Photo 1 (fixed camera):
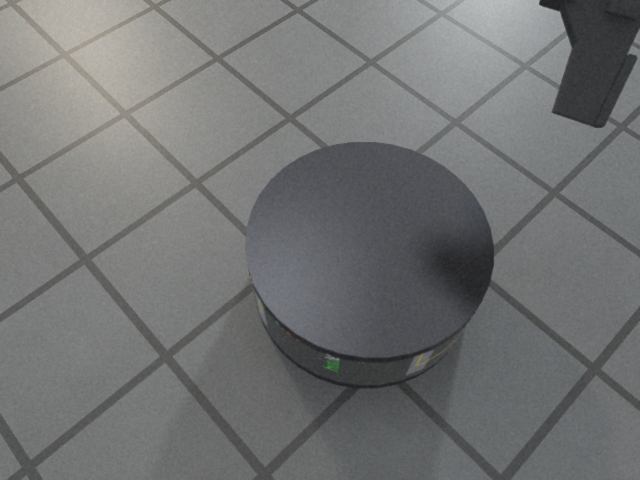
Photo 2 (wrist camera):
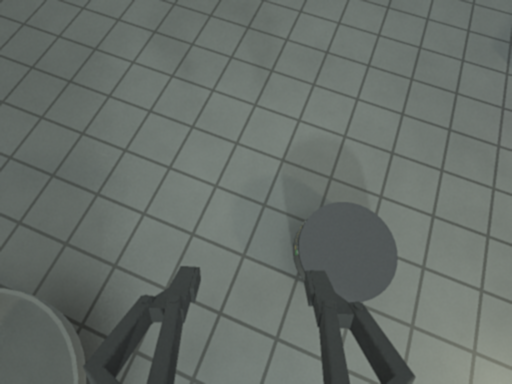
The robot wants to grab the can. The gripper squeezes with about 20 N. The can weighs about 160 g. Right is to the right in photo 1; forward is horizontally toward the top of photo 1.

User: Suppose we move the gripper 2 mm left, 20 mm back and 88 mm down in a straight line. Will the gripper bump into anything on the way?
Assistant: Yes
